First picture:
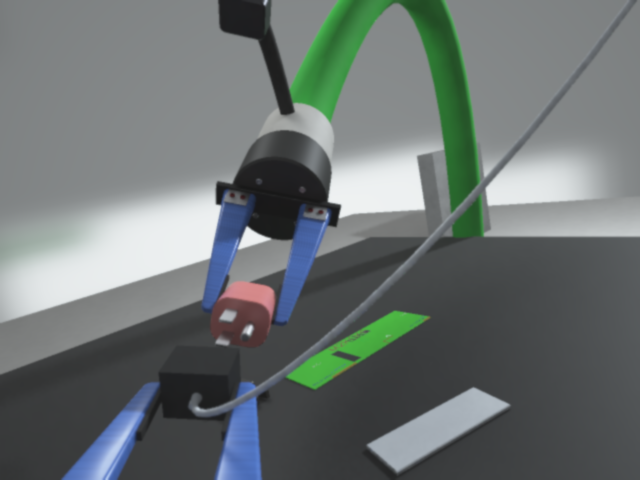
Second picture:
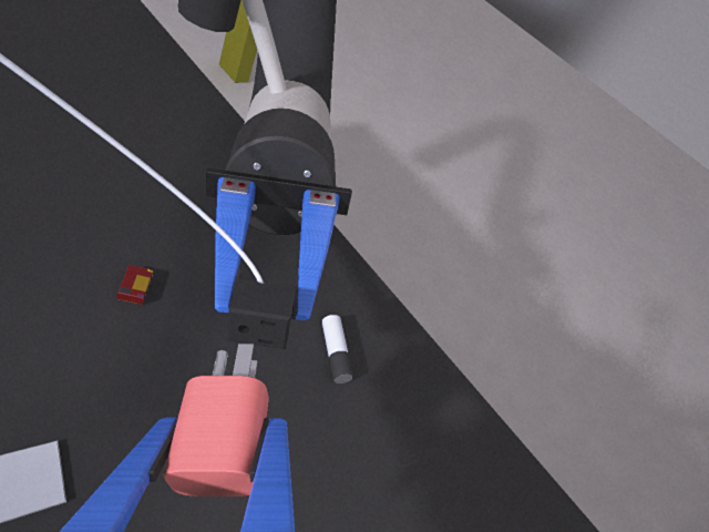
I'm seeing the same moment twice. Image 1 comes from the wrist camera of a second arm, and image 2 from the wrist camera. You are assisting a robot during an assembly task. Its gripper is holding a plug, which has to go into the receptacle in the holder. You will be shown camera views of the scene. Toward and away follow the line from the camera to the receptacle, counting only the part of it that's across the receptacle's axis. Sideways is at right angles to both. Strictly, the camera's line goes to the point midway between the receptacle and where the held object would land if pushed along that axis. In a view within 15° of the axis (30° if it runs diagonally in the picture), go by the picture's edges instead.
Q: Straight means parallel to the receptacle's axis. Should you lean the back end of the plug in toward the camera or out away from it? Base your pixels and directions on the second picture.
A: toward

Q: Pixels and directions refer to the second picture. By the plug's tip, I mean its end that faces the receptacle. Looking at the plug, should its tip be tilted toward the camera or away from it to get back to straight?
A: away

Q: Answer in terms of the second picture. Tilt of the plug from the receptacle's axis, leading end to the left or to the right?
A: left

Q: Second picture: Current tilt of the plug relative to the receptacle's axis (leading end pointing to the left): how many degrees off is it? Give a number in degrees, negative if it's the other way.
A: 4

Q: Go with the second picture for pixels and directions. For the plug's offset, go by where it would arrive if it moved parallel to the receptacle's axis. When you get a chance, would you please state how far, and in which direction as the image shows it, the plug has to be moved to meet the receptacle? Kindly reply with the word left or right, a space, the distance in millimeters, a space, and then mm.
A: right 6.0 mm

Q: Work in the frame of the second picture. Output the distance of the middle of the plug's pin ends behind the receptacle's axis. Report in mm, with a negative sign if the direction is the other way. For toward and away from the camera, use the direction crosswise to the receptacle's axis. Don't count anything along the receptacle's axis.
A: -4.7

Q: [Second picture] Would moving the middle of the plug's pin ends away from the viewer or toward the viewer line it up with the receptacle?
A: away

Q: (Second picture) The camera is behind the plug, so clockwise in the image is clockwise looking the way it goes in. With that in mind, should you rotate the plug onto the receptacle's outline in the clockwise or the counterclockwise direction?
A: Rotate it in the clockwise direction.

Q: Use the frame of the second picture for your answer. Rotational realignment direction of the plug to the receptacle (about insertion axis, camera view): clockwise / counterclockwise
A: clockwise
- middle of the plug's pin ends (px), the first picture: (233, 335)
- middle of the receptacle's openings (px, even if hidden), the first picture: (212, 366)
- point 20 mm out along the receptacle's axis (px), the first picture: (223, 344)
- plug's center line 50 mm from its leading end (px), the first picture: (249, 305)
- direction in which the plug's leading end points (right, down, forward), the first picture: [0.00, 0.15, -0.99]
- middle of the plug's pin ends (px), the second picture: (236, 352)
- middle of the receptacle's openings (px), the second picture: (256, 331)
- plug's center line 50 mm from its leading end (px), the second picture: (214, 469)
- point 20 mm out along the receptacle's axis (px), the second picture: (248, 363)
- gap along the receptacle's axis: 19.4 mm
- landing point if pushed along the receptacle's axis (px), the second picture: (245, 321)
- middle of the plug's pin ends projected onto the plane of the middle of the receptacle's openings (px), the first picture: (223, 357)

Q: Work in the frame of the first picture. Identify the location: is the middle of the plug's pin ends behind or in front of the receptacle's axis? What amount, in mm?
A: in front, 7.2 mm
